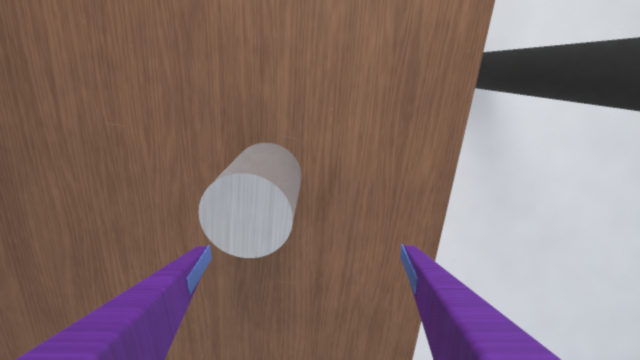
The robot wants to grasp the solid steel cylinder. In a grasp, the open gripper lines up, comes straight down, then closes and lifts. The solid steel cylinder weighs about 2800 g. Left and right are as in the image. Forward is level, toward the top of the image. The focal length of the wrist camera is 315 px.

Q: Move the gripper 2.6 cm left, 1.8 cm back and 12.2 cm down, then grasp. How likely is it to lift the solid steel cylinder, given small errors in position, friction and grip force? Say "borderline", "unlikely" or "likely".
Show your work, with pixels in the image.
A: Open fingertips: (231, 192) and (337, 191)
Their height above the table: 4.8 cm
Way in: a finger hits the solid steel cylinder at (213, 220).
Answer: unlikely

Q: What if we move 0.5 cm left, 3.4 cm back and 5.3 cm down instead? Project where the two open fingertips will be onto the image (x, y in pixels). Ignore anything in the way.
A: (236, 252) and (371, 251)

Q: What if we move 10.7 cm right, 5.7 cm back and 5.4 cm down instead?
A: (397, 280) and (529, 279)

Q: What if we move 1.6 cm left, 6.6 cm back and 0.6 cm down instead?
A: (200, 344) and (360, 344)
